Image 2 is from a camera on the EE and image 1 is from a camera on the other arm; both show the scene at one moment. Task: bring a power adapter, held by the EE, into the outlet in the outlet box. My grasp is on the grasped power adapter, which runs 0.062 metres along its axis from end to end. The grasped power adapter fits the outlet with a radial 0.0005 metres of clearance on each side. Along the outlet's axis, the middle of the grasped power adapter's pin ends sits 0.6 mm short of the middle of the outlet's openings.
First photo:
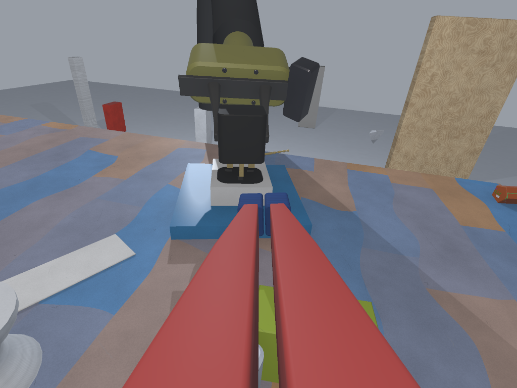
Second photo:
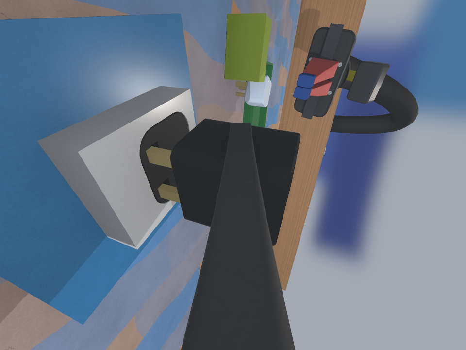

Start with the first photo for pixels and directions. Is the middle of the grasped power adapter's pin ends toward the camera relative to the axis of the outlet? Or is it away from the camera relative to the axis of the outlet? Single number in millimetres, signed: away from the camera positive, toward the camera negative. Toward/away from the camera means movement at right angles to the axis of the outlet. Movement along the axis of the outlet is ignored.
6
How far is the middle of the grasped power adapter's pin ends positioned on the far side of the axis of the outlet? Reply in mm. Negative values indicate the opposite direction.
6
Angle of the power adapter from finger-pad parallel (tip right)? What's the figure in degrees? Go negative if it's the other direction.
1
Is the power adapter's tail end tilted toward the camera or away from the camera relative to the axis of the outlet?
toward
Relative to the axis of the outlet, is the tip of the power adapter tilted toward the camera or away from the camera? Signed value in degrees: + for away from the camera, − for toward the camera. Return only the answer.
2
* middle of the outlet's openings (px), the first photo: [239, 174]
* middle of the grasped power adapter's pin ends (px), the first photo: [241, 171]
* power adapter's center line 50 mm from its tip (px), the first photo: [241, 122]
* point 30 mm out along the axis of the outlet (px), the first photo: [241, 145]
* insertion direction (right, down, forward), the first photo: [-0.06, 0.87, 0.49]
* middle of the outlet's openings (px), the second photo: [172, 158]
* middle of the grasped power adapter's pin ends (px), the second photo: [167, 162]
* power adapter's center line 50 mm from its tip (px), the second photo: [262, 184]
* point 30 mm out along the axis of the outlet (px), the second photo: [223, 170]
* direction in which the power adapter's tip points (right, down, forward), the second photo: [-0.94, -0.21, 0.26]
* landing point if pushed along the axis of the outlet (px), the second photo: [166, 162]
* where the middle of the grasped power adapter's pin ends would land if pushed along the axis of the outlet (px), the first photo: [241, 172]
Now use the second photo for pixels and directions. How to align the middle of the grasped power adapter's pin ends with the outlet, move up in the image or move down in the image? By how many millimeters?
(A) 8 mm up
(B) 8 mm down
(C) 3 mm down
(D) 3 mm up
D
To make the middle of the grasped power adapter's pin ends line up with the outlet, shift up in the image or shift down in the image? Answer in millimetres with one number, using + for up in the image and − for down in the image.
3
